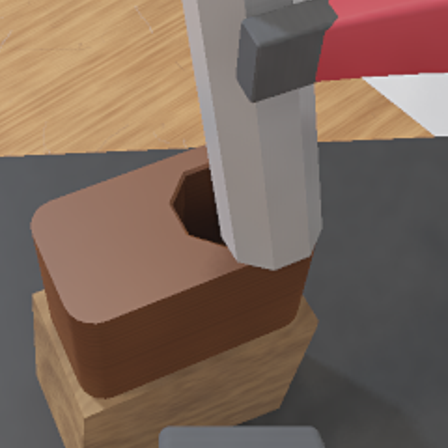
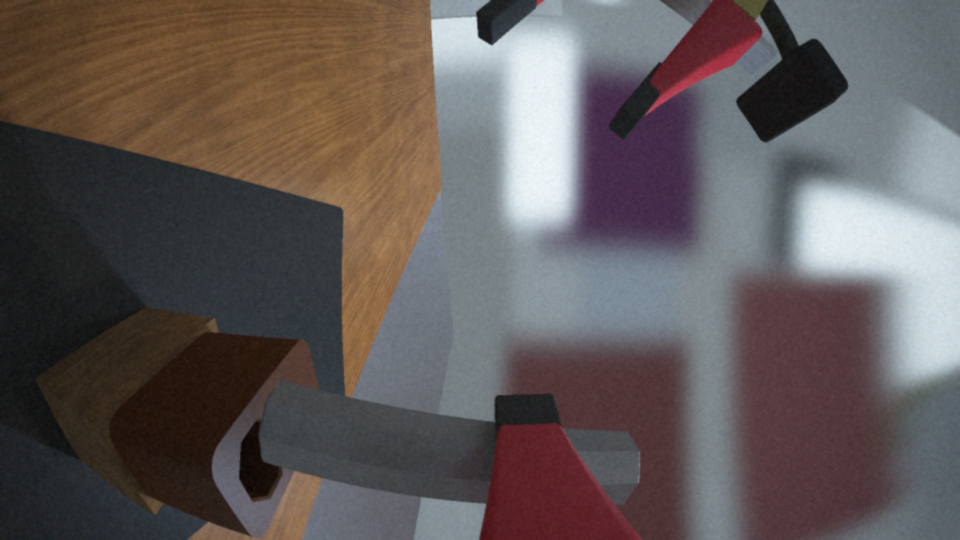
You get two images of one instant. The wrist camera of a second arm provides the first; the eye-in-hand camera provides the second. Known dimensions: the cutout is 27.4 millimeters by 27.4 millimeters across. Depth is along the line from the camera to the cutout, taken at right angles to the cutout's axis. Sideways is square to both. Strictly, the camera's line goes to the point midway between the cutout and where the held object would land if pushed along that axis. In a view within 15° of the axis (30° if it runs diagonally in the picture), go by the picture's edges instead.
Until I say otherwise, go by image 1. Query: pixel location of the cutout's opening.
[222, 202]
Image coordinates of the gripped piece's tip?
[271, 234]
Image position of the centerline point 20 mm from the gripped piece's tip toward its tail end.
[265, 181]
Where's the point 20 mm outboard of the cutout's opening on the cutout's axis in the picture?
[226, 161]
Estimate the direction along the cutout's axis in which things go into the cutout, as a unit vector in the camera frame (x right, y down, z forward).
[0.04, 0.54, 0.84]
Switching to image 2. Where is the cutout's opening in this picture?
[263, 460]
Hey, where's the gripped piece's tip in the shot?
[274, 421]
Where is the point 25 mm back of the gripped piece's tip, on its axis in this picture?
[354, 441]
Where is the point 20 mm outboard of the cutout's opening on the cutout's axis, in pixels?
[313, 470]
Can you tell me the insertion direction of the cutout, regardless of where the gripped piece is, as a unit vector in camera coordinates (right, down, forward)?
[-1.00, 0.00, 0.00]
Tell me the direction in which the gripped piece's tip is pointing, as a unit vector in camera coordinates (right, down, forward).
[-0.97, -0.20, -0.14]
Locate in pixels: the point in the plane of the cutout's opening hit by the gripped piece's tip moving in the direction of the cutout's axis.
[237, 414]
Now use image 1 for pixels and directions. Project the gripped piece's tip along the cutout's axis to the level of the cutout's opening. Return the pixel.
[266, 261]
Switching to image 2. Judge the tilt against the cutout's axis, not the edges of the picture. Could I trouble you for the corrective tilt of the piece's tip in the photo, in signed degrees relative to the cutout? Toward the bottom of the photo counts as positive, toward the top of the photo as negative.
+6.0°
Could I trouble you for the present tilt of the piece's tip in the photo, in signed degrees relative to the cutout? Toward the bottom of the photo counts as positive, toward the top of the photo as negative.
-6.0°
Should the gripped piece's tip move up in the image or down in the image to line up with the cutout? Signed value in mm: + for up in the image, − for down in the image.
-14
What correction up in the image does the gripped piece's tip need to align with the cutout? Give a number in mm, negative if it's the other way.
-14
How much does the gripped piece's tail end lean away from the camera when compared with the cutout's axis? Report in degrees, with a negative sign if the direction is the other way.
+12.9
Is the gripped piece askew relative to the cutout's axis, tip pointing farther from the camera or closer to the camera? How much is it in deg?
12.9° closer
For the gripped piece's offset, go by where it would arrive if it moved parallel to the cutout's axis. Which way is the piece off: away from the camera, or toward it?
toward
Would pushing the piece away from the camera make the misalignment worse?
No
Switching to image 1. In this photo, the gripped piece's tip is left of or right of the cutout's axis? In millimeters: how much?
15 mm right
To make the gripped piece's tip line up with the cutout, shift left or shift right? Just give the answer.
Left
